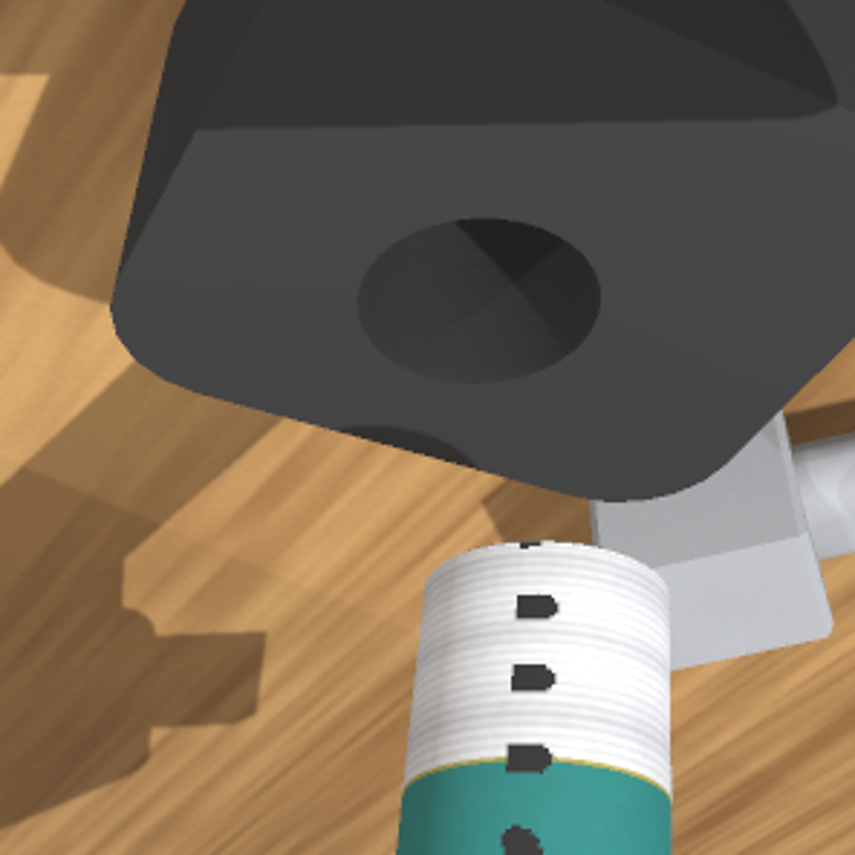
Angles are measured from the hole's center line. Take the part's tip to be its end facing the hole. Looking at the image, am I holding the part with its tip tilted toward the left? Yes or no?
No
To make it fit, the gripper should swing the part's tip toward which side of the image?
Left
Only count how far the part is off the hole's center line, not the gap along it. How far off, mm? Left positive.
-4.1 mm
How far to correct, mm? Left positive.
4.1 mm
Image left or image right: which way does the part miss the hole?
Image right
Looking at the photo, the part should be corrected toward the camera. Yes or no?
Yes
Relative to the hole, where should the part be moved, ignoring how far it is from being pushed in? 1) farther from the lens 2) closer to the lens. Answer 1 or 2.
2
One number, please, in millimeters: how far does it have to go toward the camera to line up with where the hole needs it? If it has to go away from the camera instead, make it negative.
+8.7 mm
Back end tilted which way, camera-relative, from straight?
Away from the camera.
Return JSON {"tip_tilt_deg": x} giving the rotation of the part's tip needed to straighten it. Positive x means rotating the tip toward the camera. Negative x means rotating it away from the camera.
{"tip_tilt_deg": -8}
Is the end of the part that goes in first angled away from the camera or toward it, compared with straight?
toward
